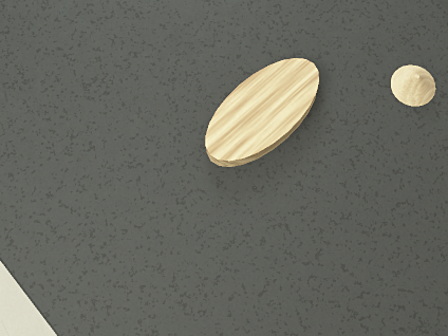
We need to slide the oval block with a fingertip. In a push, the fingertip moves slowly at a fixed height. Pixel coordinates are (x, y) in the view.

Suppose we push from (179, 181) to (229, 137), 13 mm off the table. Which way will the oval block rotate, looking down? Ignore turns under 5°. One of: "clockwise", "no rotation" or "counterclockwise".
no rotation
